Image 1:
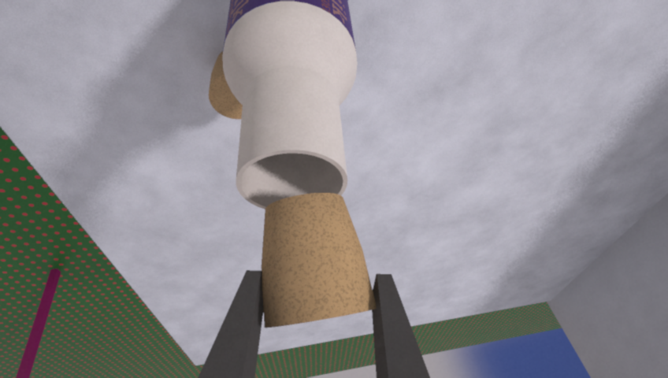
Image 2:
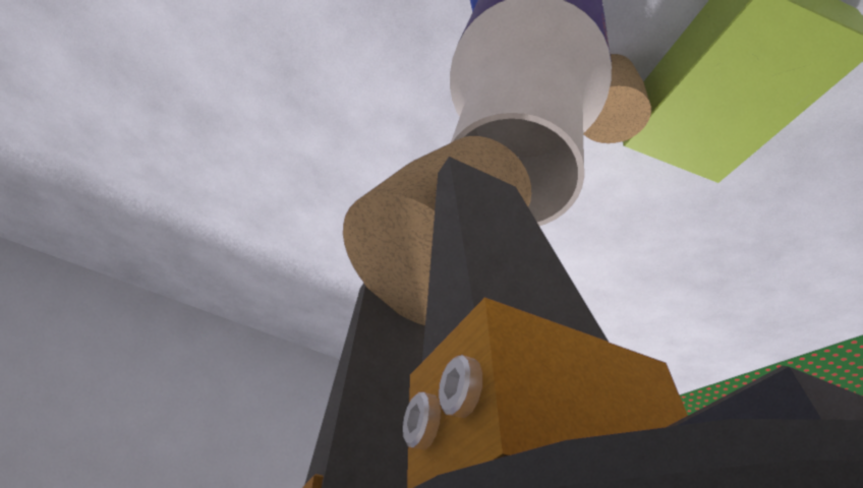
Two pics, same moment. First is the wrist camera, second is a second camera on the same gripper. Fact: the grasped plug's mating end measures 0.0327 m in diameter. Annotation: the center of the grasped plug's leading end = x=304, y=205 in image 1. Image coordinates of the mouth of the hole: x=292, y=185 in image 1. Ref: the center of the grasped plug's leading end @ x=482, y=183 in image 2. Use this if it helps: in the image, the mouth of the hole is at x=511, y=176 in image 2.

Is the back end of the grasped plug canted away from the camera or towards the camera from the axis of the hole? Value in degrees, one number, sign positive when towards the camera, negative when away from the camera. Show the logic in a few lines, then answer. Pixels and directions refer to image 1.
If it were straight, the grasped plug would be seen about 59° from end-on
It's seen about 76° from end-on
Its back end leans 76 - 59 = 17° away from the camera, so its leading end points towards the camera
So: -17

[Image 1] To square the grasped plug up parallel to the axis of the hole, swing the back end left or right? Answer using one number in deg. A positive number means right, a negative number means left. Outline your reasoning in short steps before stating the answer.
Leading end at x=304, y=205
30 mm back along its center line: x=318, y=297
If it were straight, that would be at x=307, y=293
The difference has a component of 11.4 px right
At about 3.32 px/mm, that's 11.4 / 3.32 = 3.4 mm
Its back end leans asin(3.4 / 30) = 7° that way, so its leading end points left
So: -7

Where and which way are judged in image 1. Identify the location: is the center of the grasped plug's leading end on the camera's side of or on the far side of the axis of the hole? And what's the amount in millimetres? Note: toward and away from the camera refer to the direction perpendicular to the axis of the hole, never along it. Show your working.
Image 1: leading end at x=304, y=205, hole at x=292, y=185
Image 2: leading end at x=482, y=183, hole at x=511, y=176
Let g be the gap along the axis, d the offset away from image 1's camera, and s the offset to the right in image 1
s ≈ 3.9 mm
In image 1 it looks 6.7 mm out along the axis: 0.83 g + 0.56 d - 0.01 s = 6.7
In image 2 it looks -7.0 mm across the axis (right is positive): -0.88 d - 0.47 s = -7.0
Solving: g = 4.2 mm, d = 5.9 mm
So: 5.9 mm to the far side

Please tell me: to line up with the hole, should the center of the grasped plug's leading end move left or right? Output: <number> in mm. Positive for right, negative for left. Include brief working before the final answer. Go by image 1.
Leading end at x=304, y=205, hole at x=292, y=185
Gap along the axis ≈ 4.2 mm
Pushed straight in, it lands at x=304, y=194
Its miss has a component of 11.6 px right
Scale that way ≈ 3.0 px/mm
Offset = 11.6 / 3.0 = 3.9 mm
So: -3.9

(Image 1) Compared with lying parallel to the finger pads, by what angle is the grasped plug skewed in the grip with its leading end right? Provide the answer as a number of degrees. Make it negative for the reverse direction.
-11
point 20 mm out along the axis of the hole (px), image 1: x=293, y=240
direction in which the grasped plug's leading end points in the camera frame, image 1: [-0.16, -0.94, 0.29]
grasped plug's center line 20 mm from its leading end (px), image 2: x=445, y=224
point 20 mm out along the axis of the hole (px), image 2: x=504, y=224
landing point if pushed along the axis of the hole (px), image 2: x=484, y=174

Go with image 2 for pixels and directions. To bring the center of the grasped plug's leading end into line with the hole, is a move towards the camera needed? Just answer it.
yes

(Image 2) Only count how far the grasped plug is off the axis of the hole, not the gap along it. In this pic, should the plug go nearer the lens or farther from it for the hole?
Nearer
